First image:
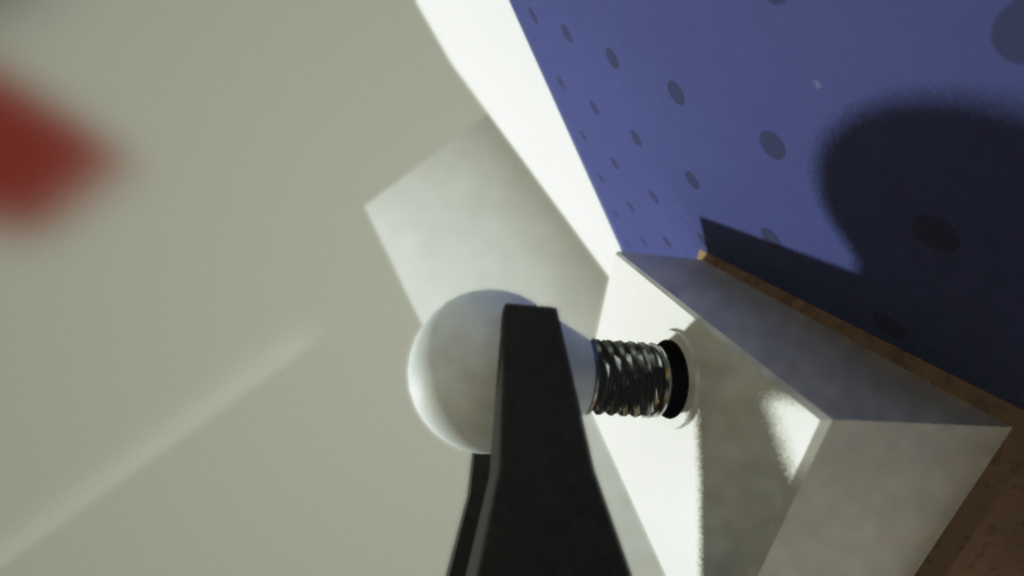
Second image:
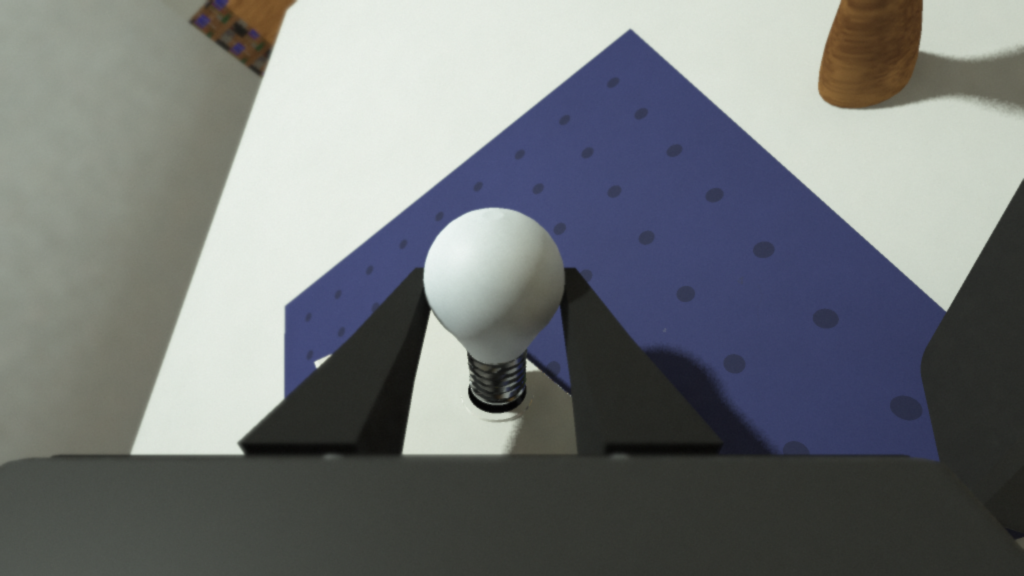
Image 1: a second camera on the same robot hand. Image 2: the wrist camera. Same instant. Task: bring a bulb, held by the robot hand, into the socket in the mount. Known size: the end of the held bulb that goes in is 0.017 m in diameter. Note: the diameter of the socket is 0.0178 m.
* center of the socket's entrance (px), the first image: [666, 378]
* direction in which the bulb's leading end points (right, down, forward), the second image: [0.00, 0.82, 0.57]
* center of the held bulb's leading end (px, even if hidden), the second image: [498, 383]
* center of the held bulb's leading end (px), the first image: [654, 380]
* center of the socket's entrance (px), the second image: [497, 389]
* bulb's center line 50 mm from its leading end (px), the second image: [493, 232]
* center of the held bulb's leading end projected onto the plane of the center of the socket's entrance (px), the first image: [667, 380]
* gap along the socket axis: 0.33 cm
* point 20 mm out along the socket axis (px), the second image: [495, 340]

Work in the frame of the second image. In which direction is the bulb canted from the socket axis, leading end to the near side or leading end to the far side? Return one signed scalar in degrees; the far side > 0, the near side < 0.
-1
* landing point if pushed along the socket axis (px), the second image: [498, 391]

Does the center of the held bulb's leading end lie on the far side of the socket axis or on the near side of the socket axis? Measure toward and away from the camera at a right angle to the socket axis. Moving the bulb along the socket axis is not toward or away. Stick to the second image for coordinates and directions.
near side

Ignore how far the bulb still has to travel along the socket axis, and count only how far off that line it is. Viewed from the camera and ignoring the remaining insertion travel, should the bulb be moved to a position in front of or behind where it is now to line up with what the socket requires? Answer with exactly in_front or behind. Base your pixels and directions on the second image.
behind
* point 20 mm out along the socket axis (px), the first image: [582, 373]
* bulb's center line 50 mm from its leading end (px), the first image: [430, 364]
